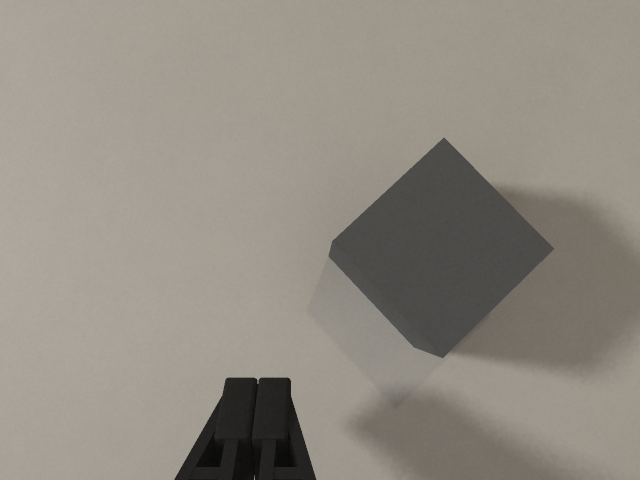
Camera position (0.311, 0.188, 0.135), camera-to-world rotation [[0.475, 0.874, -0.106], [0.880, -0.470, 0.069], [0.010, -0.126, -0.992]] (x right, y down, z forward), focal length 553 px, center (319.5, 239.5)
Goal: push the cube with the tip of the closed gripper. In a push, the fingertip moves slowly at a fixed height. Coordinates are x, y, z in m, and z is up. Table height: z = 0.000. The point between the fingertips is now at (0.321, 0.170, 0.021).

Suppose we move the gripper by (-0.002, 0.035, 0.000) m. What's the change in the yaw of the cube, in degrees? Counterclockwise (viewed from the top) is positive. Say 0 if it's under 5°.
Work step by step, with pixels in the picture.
The push goes from (259, 399) to (405, 305).
In the picture, it goes mostly right.
The center of mass is at (427, 253). Projected to the push's height, it's at (433, 250).
The push's line passes below the center of mass.
Pushing right, below the center of mass, turns it counterclockwise.
Answer: 15

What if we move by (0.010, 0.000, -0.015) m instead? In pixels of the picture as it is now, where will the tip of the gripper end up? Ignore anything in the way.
(288, 430)

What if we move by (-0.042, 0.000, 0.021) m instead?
(134, 196)

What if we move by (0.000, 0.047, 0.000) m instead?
(461, 288)
